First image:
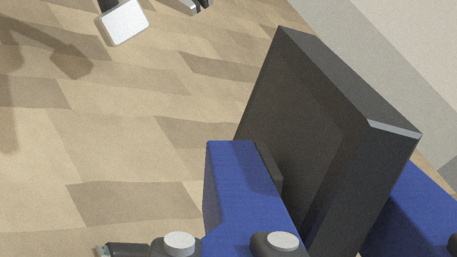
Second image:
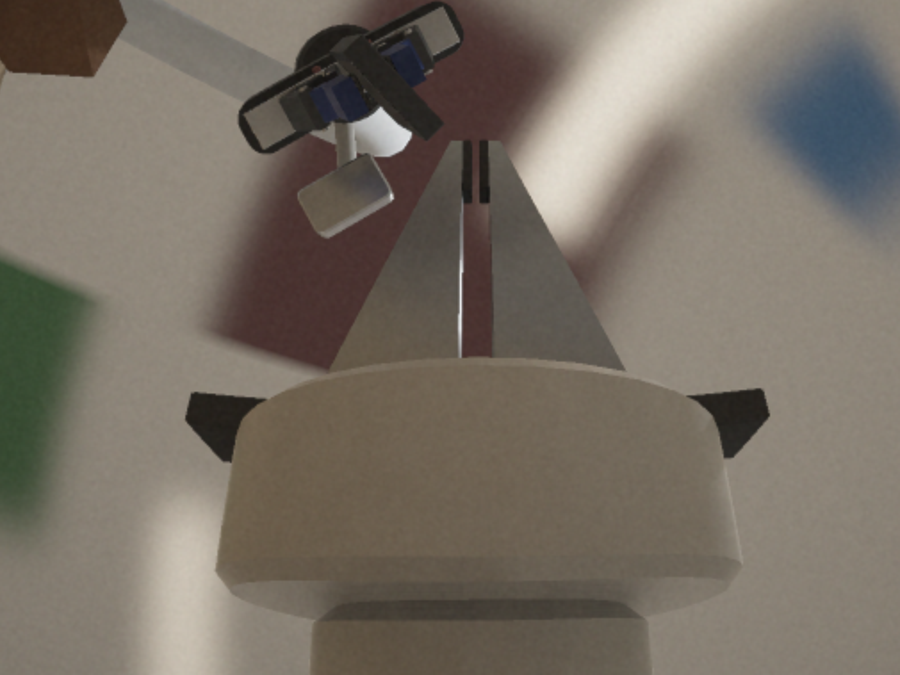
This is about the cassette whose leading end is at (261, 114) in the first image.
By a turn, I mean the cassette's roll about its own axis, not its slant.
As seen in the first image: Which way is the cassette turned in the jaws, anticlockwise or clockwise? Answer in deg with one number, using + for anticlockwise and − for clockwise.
-15.5

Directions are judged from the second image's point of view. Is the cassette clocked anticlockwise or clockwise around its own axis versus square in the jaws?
Anticlockwise

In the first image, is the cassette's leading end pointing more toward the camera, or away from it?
Away

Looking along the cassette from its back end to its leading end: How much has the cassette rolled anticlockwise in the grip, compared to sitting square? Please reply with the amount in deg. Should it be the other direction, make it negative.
-15.5
